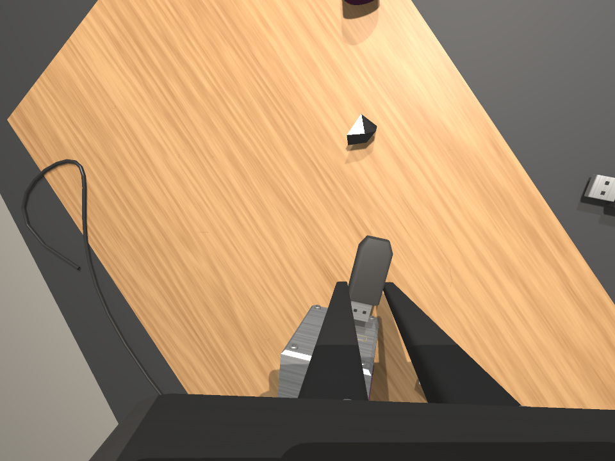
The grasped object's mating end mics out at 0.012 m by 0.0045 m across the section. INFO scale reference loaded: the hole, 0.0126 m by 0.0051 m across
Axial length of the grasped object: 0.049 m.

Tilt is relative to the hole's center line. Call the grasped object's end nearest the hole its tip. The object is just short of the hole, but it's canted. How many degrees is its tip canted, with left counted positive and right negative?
+7°
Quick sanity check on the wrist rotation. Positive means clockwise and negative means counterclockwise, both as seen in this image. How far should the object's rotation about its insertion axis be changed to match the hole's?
12°
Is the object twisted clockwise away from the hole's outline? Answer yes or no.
No
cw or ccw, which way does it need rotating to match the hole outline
cw
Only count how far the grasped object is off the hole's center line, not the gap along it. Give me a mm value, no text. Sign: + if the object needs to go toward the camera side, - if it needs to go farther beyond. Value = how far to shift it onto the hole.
-5
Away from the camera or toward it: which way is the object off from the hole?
toward
